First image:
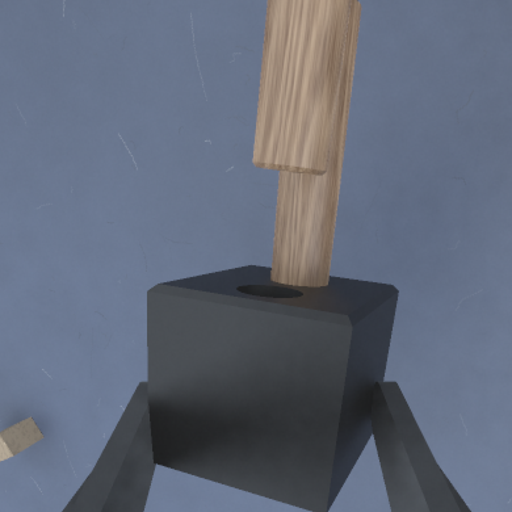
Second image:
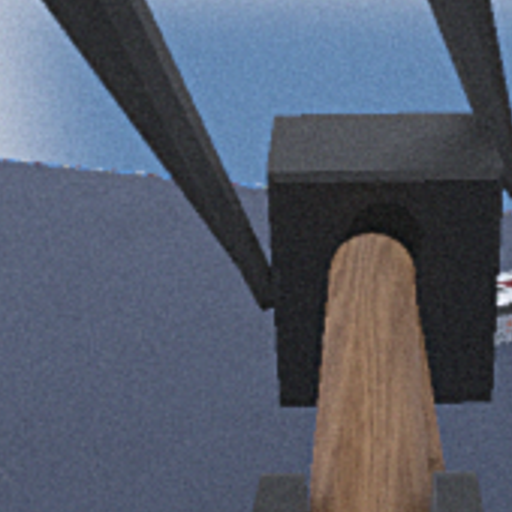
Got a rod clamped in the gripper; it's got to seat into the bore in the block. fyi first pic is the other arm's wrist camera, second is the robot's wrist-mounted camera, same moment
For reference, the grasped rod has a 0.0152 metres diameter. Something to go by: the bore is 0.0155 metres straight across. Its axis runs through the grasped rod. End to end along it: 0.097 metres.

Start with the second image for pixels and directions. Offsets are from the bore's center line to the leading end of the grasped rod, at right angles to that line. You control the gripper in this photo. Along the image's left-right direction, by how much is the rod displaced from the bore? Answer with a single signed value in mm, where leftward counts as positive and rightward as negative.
+3.1 mm

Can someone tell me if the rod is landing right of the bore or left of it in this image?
It's landing left of it.

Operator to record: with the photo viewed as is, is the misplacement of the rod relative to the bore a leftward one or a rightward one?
Leftward

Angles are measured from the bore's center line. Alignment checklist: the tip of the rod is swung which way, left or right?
right

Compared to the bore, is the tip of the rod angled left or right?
Right.

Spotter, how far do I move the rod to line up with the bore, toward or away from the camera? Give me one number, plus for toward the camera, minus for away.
-3.4 mm

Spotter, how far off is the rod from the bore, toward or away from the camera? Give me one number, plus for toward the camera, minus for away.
+3.4 mm
